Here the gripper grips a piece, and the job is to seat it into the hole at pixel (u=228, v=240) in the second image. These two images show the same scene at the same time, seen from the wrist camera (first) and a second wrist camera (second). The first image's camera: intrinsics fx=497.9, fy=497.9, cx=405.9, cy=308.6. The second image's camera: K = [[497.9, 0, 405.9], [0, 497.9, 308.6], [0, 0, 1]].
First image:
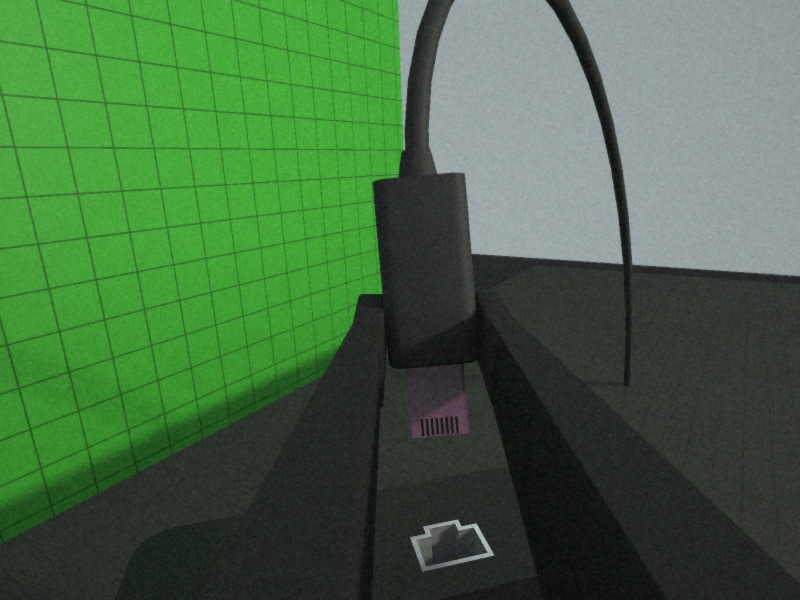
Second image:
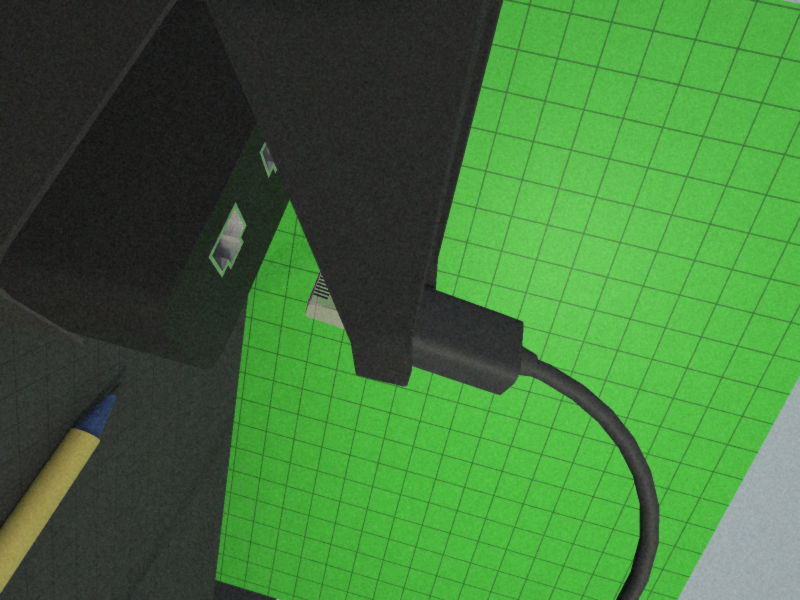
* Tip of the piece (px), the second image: [313, 289]
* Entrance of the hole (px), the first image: [451, 546]
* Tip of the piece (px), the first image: [439, 431]
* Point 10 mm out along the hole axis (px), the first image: [450, 502]
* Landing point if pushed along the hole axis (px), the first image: [441, 508]
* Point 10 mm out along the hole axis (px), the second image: [271, 251]
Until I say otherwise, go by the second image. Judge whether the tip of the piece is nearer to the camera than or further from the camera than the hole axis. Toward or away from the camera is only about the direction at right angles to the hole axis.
Further
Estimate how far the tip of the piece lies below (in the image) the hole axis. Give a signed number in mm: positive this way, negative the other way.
6
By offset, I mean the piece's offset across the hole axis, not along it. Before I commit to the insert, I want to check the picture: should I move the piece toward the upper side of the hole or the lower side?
Move it toward the upper side in the picture.
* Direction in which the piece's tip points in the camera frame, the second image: [-0.94, -0.33, -0.13]
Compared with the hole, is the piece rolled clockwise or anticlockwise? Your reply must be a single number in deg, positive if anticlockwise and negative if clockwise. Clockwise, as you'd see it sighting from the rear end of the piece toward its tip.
-13.1
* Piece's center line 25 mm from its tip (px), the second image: [411, 323]
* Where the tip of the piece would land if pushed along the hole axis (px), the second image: [239, 270]
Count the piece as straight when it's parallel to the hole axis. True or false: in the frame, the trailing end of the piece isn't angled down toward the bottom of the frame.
False
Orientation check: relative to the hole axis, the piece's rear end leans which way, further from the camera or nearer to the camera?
Further
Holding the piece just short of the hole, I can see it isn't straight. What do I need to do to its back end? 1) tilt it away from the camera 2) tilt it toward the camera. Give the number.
2
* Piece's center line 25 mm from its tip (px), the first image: [429, 312]
